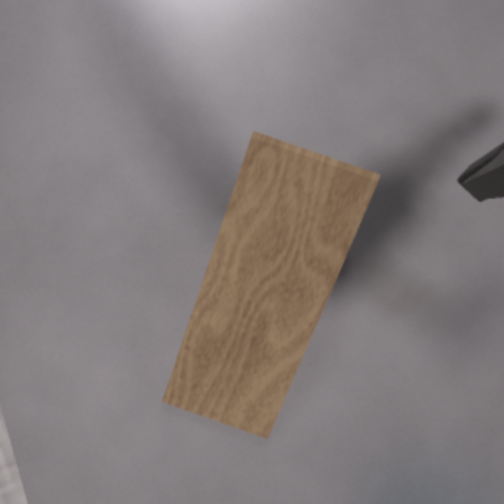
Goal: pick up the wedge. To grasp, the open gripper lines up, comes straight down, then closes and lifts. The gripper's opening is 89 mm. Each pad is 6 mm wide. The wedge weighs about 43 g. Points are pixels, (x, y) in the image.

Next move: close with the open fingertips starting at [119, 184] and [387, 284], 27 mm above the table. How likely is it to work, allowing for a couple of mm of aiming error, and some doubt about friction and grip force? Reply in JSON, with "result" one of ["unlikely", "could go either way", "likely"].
{"result": "could go either way"}
